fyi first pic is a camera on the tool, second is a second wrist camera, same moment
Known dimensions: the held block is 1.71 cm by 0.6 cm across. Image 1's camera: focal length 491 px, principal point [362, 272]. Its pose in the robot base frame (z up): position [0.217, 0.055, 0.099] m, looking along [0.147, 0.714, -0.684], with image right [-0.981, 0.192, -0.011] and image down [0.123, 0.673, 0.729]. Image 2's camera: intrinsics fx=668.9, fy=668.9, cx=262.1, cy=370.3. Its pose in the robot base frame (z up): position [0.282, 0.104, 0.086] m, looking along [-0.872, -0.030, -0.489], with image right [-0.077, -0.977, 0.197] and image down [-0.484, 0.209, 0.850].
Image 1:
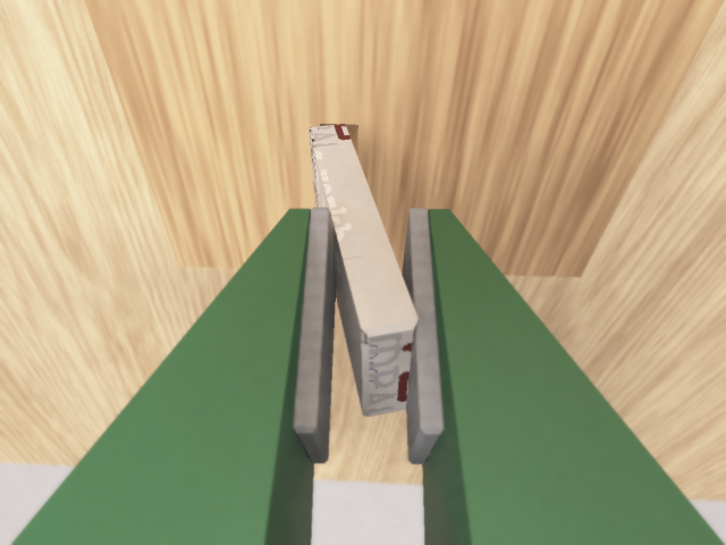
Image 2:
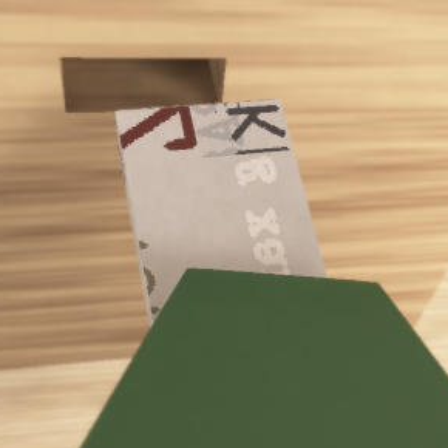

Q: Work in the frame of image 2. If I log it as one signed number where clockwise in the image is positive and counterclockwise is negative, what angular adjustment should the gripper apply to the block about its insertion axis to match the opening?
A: 2°
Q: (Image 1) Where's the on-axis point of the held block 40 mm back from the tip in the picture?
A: [381, 350]
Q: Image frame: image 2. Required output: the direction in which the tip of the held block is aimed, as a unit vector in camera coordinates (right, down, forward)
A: [-0.21, -0.93, 0.29]
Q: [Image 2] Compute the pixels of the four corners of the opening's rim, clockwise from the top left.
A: [58, 57], [226, 58], [221, 110], [65, 112]
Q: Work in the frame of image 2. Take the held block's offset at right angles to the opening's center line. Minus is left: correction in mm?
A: -5 mm
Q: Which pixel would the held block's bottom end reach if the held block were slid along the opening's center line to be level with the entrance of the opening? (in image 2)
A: [186, 74]
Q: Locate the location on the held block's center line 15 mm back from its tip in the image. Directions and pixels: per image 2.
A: [223, 242]
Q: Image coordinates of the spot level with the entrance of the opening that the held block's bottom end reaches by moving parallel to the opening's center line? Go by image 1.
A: [331, 145]
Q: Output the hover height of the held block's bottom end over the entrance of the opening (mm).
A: 8 mm
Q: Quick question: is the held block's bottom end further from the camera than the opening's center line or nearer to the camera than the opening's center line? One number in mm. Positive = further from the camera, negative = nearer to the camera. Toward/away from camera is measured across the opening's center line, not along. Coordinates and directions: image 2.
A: 0
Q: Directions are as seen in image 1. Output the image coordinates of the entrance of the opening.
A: [339, 166]
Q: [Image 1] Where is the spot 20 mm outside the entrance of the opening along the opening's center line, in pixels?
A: [333, 237]
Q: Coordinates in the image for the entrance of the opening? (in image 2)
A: [145, 85]
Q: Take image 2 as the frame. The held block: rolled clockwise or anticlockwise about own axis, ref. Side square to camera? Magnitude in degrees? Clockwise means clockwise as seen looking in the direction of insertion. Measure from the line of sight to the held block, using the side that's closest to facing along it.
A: Clockwise, 12°
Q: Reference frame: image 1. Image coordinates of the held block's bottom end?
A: [329, 168]
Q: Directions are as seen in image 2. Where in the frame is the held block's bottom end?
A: [196, 119]
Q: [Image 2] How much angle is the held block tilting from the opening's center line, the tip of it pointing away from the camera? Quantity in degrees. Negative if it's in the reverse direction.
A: -13
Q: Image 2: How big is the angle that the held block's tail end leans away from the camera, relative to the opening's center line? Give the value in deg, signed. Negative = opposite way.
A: 13
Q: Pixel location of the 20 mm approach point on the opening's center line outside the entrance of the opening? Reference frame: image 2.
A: [167, 216]
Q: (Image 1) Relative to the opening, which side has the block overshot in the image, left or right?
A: Left
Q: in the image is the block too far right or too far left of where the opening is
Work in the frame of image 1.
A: too far left
